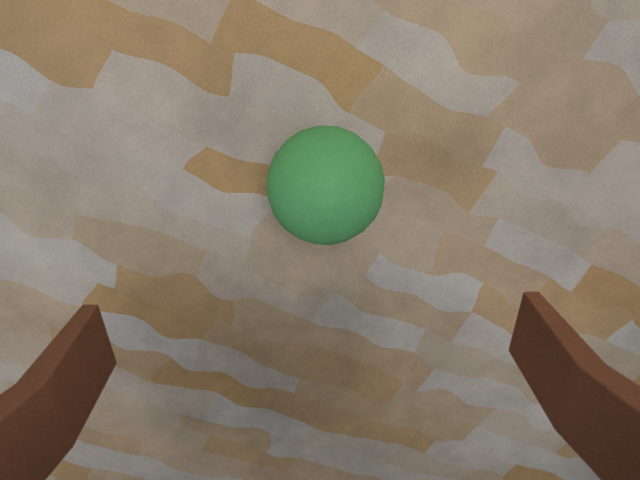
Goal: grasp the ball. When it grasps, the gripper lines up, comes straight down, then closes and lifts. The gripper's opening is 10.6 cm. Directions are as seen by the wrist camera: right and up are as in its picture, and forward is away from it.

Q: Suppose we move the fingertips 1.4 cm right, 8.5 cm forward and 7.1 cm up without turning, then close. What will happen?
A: A finger catches its edge, and pushes it aside.

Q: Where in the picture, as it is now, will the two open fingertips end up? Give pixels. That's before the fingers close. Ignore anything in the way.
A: [230, 136] and [463, 131]

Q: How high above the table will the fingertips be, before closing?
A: 3.3 cm

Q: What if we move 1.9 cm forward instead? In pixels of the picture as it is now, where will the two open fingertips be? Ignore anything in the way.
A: [138, 321] and [488, 311]

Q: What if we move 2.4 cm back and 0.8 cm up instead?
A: [51, 322] and [566, 306]
